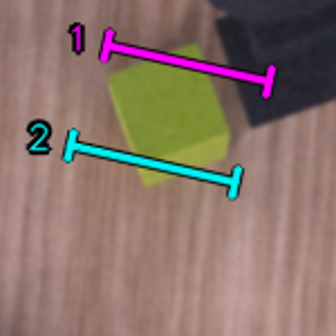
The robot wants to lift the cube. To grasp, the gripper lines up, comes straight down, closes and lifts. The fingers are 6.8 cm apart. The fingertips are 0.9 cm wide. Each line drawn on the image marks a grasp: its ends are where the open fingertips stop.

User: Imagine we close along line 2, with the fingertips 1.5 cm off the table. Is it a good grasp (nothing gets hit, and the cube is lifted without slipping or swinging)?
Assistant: No
